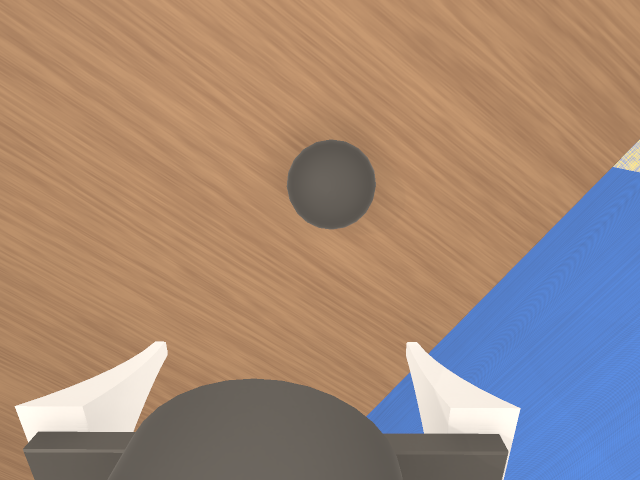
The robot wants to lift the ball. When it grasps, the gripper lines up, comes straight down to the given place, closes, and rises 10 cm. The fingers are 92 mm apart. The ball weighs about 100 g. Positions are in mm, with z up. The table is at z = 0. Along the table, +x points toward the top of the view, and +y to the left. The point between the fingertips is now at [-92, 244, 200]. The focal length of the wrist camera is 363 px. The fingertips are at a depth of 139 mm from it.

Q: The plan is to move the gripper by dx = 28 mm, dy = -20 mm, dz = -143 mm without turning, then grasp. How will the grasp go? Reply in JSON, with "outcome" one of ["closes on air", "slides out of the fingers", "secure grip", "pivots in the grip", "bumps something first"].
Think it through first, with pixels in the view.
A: Open fingertips: [268, 193] and [394, 193]
Their height above the table: 57 mm
Way in: clear.
The fingers overlap it by 12 mm from their tips.
They meet a corner or a slope.
That's too steep for friction to hold.
Answer: {"outcome": "slides out of the fingers"}

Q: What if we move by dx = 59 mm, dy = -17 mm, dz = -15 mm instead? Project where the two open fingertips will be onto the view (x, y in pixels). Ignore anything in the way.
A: [206, 189] and [458, 188]

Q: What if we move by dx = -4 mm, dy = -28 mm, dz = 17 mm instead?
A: [228, 388] and [498, 389]

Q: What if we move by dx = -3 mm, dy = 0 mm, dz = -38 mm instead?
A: [199, 304] and [389, 304]

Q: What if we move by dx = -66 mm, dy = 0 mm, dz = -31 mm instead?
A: [209, 414] and [383, 415]
